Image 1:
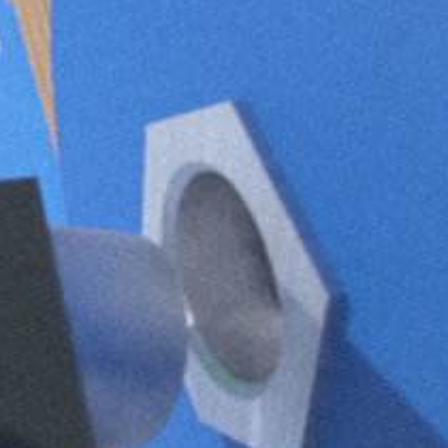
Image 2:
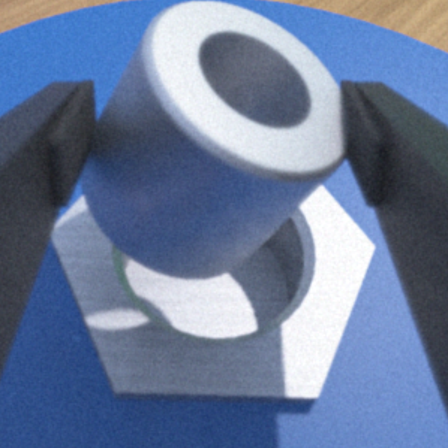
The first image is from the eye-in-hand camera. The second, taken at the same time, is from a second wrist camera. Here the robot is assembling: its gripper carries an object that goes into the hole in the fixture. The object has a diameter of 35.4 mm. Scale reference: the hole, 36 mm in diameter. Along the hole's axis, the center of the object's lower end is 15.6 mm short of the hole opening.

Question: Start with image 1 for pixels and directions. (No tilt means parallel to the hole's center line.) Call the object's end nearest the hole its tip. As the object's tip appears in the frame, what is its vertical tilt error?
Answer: Tip tilted down

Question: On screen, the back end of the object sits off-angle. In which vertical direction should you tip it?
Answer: Down

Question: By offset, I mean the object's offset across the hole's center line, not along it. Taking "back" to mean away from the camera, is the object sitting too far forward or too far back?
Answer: too far back

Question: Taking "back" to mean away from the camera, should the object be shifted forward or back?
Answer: forward

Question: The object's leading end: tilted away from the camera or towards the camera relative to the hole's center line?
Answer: Away

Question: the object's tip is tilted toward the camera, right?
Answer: no

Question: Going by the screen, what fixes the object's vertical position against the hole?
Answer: Bring it higher
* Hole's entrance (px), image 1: [213, 279]
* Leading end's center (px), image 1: [123, 339]
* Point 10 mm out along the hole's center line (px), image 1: [158, 292]
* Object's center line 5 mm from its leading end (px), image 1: [97, 338]
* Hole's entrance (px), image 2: [215, 239]
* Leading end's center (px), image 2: [176, 183]
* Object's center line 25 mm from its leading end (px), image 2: [243, 94]
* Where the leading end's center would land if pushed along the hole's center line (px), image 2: [171, 233]
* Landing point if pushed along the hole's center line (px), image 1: [207, 318]

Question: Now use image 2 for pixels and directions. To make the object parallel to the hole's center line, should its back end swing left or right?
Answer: Left
